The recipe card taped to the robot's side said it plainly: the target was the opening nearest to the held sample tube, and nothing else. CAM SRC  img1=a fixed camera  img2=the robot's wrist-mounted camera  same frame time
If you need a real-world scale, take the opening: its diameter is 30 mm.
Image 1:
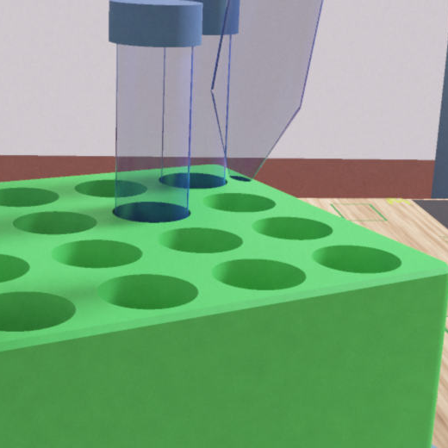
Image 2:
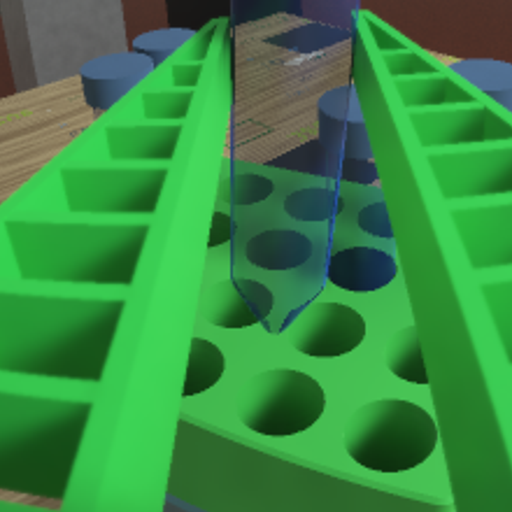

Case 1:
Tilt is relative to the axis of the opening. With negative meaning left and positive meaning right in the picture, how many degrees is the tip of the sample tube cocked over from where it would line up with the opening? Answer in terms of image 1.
-8°
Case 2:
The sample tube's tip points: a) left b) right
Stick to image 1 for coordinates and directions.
a
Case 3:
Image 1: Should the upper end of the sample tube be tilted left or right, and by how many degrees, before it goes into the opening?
Left, 8 degrees
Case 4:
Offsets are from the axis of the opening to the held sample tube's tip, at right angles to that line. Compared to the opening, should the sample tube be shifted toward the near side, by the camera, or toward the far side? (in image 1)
Toward the near side, 3.9 mm.
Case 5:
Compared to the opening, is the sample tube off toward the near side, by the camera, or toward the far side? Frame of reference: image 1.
Toward the far side, 3.9 mm.
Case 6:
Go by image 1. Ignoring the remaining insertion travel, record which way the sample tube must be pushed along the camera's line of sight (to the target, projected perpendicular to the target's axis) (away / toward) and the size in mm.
Toward, 3.9 mm
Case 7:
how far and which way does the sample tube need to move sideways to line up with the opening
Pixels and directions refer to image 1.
7.2 mm right
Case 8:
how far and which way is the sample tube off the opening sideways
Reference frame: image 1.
7.2 mm left
